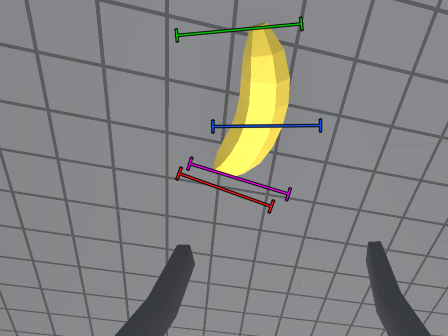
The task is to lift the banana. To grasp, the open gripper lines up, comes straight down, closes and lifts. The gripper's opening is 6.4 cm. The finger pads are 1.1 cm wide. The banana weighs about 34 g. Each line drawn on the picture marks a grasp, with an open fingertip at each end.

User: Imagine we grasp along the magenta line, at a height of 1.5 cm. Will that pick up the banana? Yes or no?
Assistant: No
